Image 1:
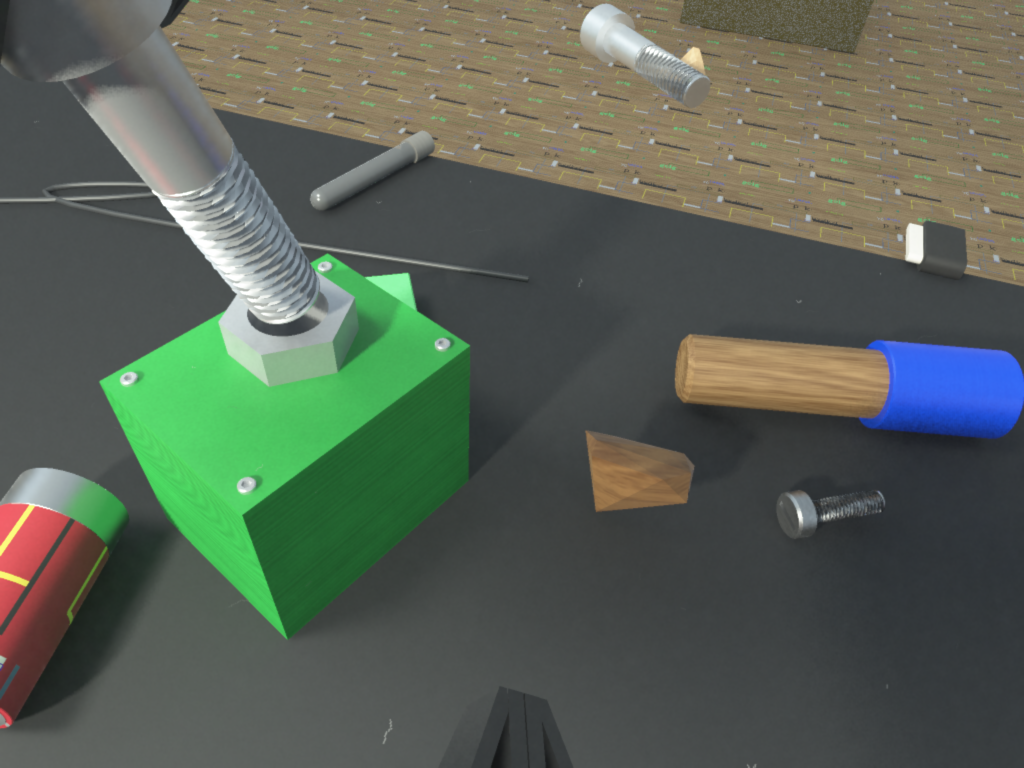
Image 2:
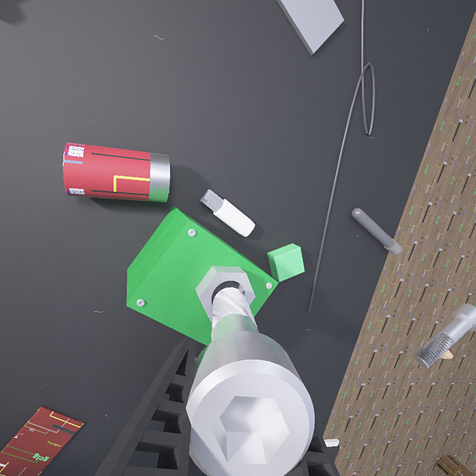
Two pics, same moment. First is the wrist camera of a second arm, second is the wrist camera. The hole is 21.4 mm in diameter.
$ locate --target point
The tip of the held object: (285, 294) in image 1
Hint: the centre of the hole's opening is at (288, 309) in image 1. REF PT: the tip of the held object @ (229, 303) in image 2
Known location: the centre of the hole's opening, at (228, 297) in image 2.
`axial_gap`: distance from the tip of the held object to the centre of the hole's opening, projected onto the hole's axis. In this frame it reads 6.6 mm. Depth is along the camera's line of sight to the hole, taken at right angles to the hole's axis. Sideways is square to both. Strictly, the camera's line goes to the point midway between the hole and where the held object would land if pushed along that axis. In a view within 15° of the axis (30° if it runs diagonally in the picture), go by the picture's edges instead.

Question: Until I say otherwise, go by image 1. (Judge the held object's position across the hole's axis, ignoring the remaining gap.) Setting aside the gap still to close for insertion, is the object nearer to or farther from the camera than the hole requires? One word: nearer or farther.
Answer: nearer
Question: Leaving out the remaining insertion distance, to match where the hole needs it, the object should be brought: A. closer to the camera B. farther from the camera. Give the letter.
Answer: B
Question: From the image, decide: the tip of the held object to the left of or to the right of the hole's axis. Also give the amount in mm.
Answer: 0 mm
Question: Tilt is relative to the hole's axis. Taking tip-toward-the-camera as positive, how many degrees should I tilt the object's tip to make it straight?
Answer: 11 degrees
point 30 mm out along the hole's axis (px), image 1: (268, 215)
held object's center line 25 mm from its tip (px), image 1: (241, 233)
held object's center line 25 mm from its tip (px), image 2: (232, 317)
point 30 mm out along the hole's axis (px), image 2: (247, 321)
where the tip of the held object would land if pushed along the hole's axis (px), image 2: (226, 298)
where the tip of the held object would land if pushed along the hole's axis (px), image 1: (289, 312)
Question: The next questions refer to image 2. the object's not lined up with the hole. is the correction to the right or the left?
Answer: to the right
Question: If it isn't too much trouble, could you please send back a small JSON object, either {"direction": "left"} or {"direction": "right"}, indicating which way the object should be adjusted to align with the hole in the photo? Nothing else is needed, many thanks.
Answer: {"direction": "right"}
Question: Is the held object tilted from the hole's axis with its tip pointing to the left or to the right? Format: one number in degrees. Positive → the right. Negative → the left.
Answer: 7
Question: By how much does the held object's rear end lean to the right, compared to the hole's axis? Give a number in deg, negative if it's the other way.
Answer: -7
